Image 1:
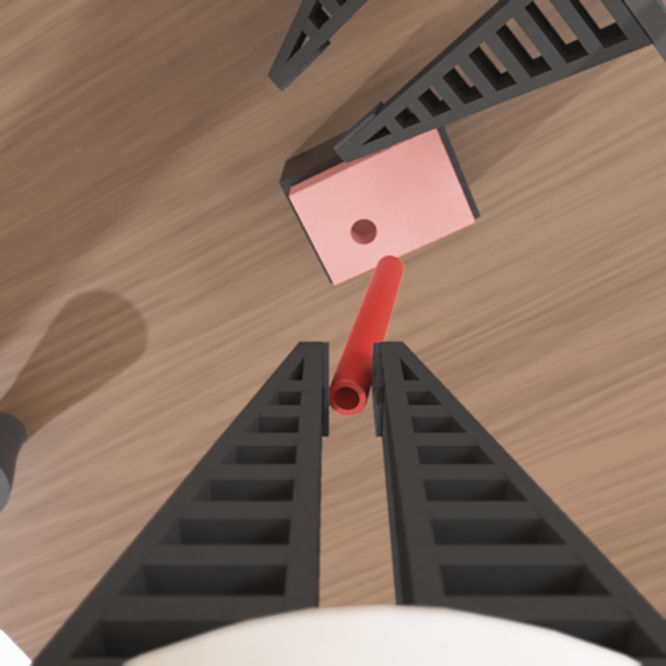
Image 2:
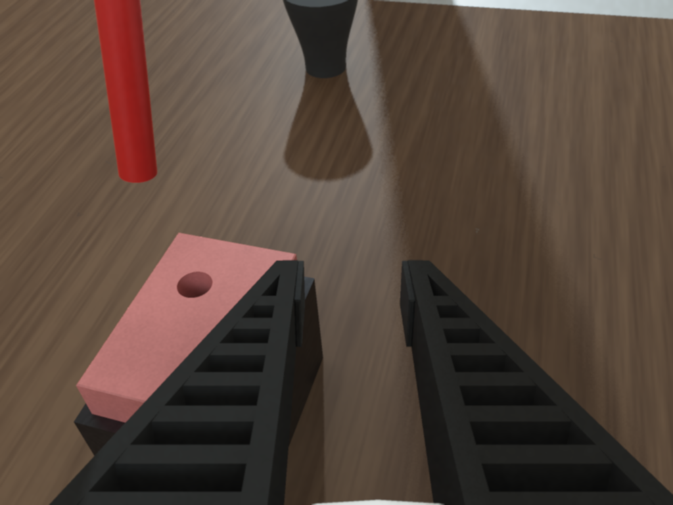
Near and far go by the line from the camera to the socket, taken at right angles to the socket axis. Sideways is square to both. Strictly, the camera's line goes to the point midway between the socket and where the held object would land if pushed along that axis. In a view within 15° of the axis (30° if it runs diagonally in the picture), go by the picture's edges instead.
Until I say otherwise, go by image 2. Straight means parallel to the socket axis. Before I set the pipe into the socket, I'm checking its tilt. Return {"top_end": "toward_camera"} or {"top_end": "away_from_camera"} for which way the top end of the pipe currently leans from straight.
{"top_end": "away_from_camera"}

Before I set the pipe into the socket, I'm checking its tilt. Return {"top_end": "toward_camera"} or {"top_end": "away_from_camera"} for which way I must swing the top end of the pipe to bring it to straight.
{"top_end": "toward_camera"}

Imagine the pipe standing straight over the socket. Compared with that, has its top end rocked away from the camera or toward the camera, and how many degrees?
Away from the camera, 4 degrees.

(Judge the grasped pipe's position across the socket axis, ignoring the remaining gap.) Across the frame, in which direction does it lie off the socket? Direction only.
left

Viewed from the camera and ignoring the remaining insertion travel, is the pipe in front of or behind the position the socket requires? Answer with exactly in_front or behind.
in_front

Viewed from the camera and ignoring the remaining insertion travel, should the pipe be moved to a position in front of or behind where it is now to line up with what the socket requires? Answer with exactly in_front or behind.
behind

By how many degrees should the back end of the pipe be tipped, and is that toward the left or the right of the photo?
9°, toward the left.

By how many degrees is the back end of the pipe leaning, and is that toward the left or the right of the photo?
9°, toward the right.

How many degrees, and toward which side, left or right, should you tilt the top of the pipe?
9 degrees, left
